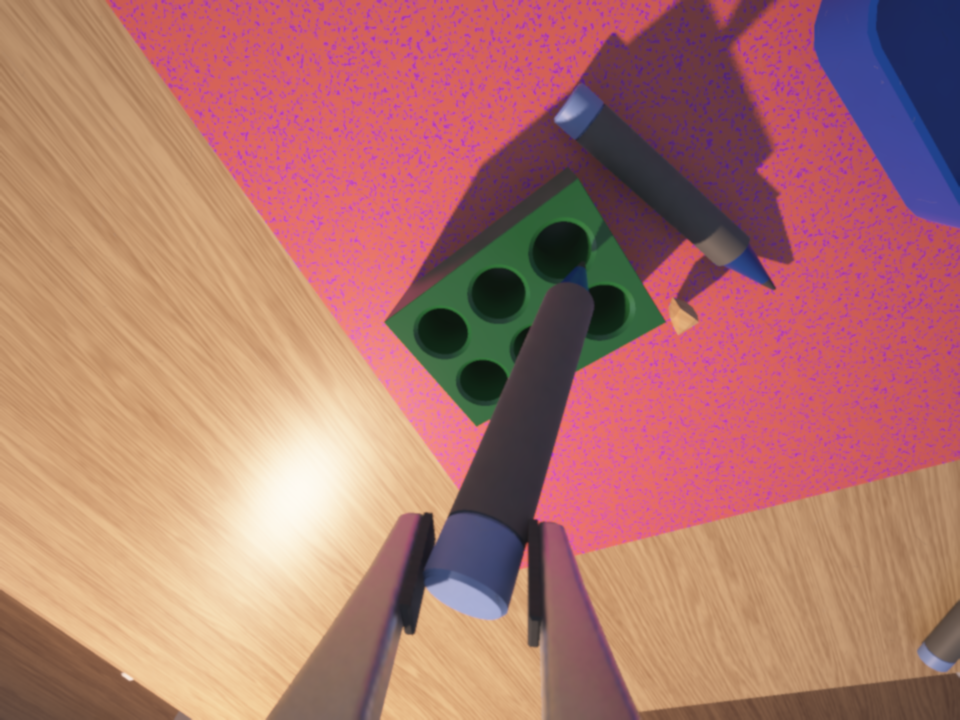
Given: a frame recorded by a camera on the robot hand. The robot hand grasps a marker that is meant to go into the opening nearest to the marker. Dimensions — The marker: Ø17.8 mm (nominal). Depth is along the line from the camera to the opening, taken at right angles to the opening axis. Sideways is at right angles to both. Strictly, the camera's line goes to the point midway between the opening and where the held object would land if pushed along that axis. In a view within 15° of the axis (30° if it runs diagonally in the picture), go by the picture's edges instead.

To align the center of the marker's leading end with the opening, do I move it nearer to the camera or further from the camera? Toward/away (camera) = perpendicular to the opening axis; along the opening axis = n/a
nearer
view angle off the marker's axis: 29°
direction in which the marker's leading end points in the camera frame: [0.35, -0.63, 0.69]
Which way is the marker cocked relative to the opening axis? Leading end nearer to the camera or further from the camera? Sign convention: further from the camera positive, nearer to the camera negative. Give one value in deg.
-6
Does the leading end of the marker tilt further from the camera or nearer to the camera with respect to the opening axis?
nearer
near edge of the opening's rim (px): x=552, y=224
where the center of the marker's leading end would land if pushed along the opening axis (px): x=582, y=261
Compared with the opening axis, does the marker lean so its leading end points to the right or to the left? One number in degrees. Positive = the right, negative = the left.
18
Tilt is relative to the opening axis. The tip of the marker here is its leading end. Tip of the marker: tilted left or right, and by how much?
Right by 18°
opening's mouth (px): x=561, y=252
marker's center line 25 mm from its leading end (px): x=571, y=295
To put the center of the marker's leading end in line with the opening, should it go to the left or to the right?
left
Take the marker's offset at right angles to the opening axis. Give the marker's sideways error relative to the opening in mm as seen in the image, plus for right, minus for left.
+6.4 mm
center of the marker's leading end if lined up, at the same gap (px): x=562, y=253
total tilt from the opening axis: 19°
